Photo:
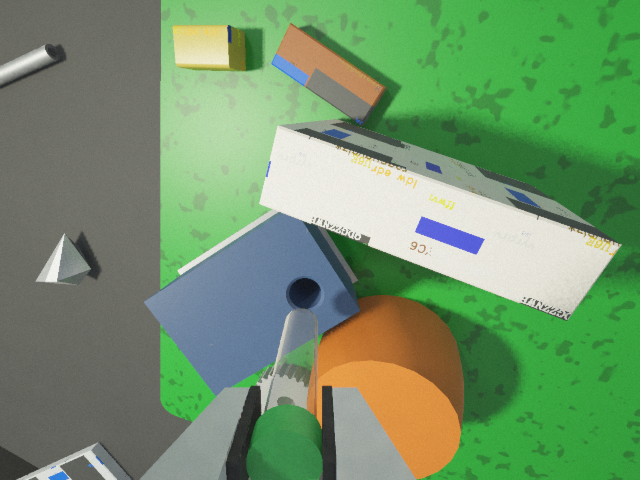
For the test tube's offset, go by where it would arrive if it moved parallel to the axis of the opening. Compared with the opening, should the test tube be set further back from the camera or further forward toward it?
Further forward
